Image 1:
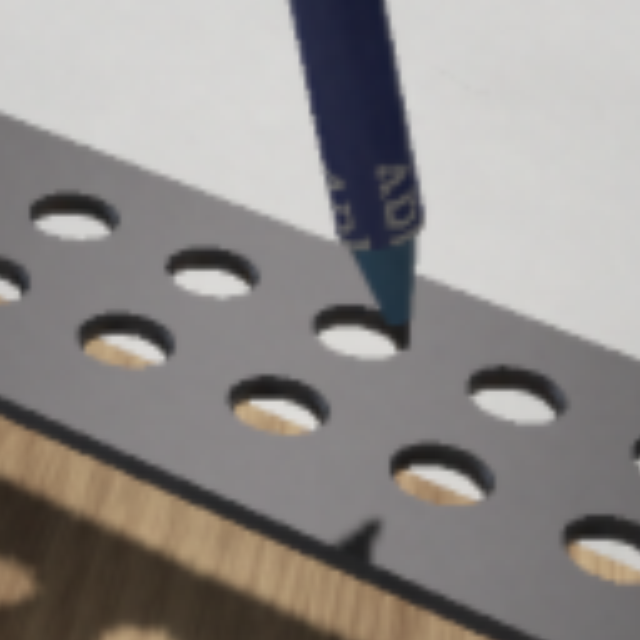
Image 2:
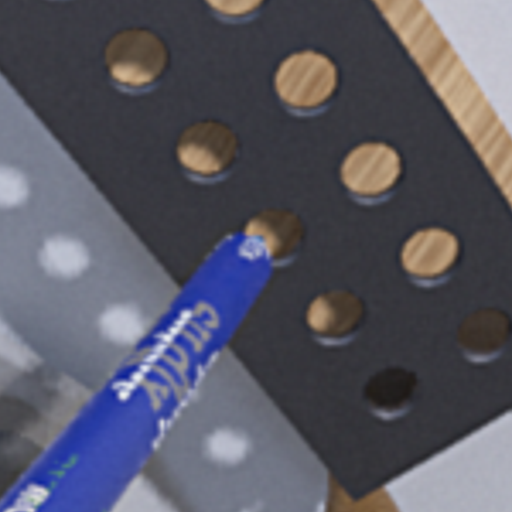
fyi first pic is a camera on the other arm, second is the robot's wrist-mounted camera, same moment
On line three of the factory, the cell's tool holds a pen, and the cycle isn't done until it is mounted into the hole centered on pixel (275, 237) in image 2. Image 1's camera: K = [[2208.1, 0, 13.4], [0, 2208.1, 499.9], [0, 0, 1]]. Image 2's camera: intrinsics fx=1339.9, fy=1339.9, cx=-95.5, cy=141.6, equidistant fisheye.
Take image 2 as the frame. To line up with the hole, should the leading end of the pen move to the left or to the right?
Right

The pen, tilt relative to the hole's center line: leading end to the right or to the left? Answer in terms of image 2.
Right

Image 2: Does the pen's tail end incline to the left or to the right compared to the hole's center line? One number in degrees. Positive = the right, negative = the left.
-14

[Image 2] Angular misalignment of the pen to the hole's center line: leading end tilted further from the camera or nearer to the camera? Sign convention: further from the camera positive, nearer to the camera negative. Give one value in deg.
14

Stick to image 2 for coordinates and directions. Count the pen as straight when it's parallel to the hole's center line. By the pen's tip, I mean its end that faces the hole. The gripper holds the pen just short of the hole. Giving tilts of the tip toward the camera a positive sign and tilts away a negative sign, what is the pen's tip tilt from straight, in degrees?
-14°

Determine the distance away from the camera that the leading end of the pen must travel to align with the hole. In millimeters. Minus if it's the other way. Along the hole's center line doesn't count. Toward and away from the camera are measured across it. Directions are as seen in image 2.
7.4

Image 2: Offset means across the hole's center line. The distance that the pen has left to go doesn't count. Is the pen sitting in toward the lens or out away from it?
in
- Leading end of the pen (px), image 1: (404, 347)
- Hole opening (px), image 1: (441, 473)
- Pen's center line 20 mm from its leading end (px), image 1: (372, 182)
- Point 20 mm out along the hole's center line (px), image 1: (479, 320)
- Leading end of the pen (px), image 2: (261, 237)
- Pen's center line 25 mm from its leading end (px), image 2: (227, 284)
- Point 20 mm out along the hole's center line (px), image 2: (286, 294)
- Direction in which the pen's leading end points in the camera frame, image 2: [0.44, -0.21, 0.87]
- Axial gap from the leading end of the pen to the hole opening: 12.9 mm
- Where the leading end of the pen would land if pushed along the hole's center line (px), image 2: (254, 203)
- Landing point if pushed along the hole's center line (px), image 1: (382, 443)
